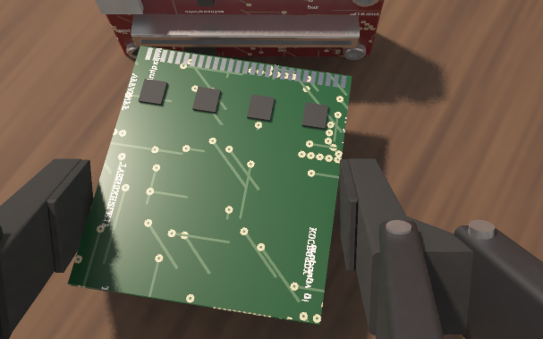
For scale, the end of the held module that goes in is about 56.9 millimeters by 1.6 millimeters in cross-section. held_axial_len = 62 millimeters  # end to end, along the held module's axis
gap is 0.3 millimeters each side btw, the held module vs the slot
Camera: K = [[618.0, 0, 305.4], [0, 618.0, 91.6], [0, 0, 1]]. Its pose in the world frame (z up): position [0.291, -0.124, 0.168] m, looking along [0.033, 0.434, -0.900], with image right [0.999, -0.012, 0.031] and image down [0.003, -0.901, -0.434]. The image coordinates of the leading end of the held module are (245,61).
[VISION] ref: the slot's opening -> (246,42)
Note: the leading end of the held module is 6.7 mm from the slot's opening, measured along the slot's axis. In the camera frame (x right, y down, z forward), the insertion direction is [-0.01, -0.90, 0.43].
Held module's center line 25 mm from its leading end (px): (226,148)
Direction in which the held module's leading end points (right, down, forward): [0.15, -0.89, 0.44]
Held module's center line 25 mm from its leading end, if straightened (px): (242,150)
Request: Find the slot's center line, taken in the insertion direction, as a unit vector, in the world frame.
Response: [0.00, 1.00, 0.00]
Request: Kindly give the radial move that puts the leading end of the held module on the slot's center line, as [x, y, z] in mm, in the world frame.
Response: [0.0, 0.0, -1.2]
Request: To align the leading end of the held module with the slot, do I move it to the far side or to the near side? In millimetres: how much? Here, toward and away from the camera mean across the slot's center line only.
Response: 1.2 mm to the far side
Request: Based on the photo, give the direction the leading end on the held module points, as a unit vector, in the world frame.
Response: [0.16, 0.99, 0.00]
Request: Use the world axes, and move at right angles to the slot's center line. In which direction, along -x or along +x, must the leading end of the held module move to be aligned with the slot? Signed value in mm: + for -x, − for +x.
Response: 0.0
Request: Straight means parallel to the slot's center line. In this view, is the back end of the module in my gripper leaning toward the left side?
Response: Yes
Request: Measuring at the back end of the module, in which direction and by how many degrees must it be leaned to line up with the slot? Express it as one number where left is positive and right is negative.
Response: -9.0°
